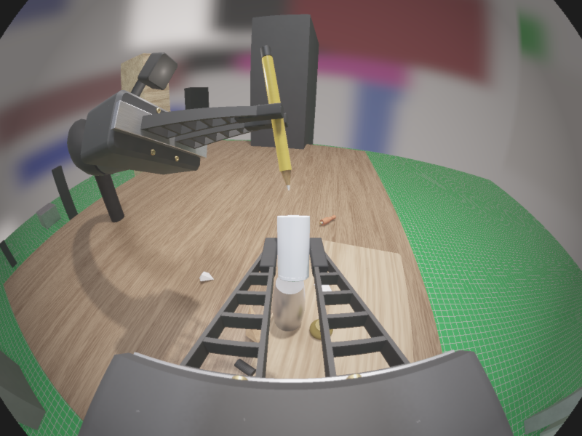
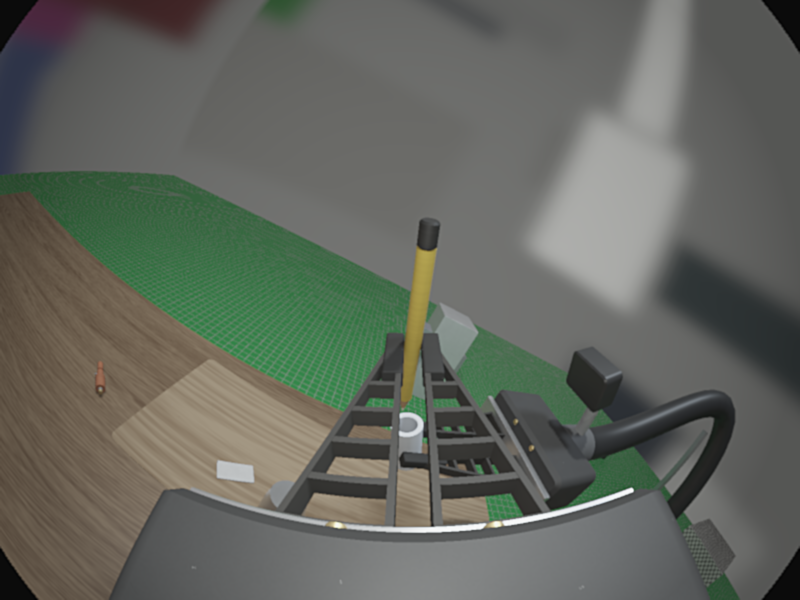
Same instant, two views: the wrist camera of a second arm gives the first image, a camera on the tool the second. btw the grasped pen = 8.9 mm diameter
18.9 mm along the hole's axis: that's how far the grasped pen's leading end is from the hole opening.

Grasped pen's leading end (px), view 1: [289, 190]
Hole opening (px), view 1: [293, 216]
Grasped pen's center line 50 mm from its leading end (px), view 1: [278, 125]
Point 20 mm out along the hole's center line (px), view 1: [293, 188]
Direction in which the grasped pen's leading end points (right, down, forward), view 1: [0.16, 0.98, 0.13]
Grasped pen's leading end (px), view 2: [402, 409]
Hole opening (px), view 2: [406, 424]
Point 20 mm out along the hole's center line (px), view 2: [406, 404]
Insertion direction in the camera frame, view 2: [0.01, 0.91, 0.40]
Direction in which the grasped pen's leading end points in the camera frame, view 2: [-0.09, 0.84, 0.53]
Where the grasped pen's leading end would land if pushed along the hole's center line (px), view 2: [402, 428]
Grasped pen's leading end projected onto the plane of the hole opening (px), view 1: [289, 216]

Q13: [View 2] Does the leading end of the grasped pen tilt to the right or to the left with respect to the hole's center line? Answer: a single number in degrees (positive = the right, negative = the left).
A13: -5.6

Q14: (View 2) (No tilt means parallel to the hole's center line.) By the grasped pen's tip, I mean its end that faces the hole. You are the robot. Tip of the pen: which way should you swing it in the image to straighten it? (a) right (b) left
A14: a

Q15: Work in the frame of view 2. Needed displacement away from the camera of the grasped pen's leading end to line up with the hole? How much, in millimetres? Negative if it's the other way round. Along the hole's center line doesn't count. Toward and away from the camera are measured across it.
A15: +3.8

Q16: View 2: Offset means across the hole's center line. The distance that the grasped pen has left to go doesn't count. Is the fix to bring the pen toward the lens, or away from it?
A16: Away from the lens, 3.8 mm.

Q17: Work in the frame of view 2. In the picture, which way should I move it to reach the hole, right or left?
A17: right

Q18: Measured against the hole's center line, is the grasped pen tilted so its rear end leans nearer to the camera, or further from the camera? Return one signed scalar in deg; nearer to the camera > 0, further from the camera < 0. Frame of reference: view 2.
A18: +8.4

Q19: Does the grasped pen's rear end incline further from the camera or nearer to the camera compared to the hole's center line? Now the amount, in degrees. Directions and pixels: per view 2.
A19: Nearer, 8.4 deg

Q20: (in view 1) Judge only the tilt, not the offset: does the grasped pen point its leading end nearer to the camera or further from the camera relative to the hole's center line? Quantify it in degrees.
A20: Further, 4.3 deg
